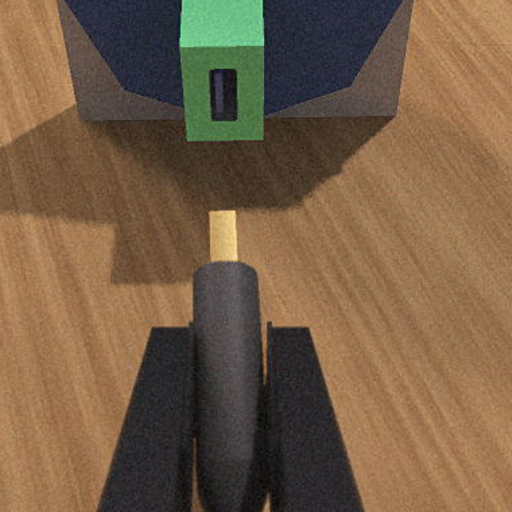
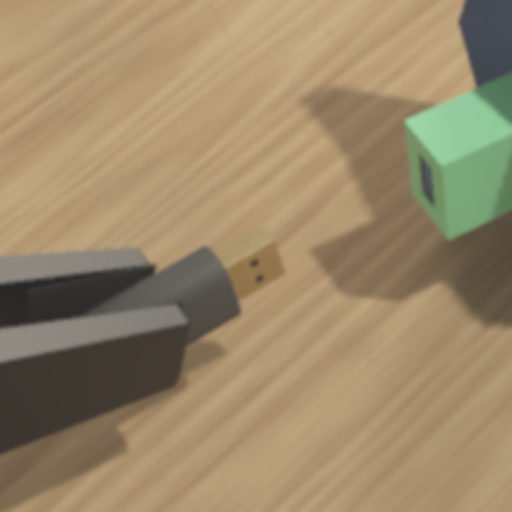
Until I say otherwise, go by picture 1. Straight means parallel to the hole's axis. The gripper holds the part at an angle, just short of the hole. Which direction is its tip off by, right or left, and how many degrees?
Left, 2 degrees
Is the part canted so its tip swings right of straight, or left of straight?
Left
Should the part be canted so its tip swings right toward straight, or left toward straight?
Right
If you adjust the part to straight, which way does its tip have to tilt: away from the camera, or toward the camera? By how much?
Away from the camera, 6 degrees
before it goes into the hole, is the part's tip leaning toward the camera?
yes
